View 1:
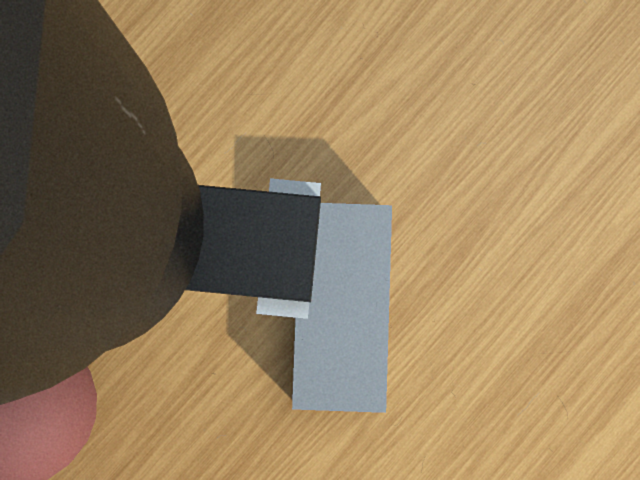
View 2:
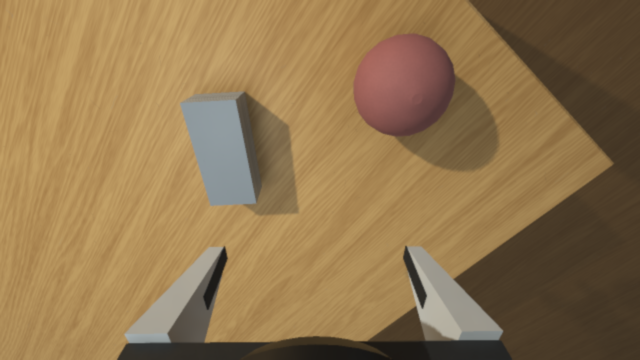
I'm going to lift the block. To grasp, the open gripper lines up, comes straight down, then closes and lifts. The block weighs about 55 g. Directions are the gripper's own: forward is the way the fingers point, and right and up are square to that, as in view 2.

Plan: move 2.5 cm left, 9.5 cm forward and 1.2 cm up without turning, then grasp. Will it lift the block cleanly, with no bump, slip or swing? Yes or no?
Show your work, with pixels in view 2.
Open fingertips: (226, 146) and (335, 147)
Their height above the table: 0.5 cm
Way in: a finger hits the block at (218, 162).
Answer: No
